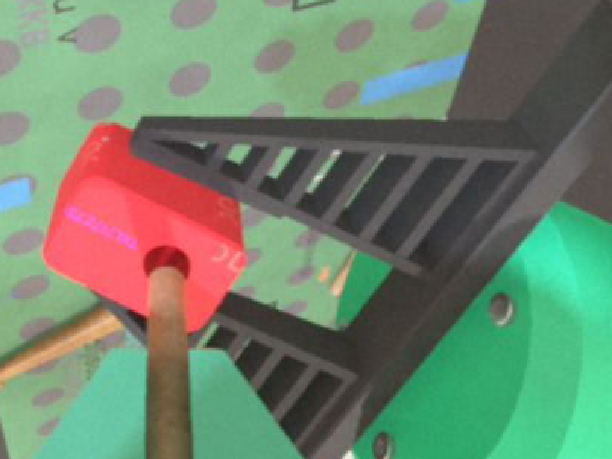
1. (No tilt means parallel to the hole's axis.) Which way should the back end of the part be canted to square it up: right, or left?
It should be canted left.
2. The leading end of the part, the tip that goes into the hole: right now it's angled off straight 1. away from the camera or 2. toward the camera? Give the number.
2
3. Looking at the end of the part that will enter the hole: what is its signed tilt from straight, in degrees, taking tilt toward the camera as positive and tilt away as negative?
2.1°
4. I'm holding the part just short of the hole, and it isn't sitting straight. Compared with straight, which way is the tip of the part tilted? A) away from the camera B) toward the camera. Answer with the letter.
B
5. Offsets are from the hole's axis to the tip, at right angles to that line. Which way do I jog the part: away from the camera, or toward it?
toward
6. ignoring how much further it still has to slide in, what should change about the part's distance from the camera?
make it closer
